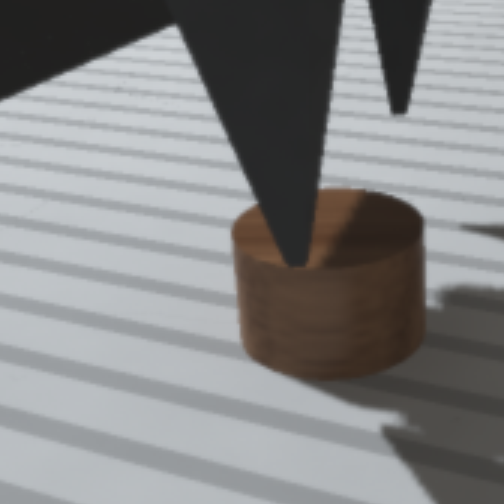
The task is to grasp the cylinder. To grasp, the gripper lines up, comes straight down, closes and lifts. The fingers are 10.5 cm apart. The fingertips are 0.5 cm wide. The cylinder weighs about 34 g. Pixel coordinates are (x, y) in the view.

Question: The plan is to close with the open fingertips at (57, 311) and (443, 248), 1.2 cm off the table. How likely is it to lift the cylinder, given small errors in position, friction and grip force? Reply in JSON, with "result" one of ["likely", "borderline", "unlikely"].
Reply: {"result": "borderline"}
